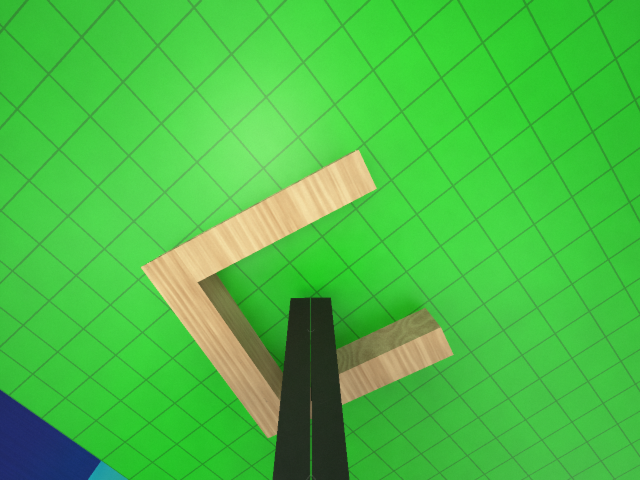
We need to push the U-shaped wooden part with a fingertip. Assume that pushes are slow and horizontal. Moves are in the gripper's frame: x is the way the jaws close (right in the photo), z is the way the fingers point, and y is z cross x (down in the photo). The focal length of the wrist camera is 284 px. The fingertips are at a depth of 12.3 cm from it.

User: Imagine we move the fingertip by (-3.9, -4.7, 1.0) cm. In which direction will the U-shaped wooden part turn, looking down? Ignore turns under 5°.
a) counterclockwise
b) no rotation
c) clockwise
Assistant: a

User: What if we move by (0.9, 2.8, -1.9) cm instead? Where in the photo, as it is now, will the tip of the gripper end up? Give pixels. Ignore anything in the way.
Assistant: (333, 389)
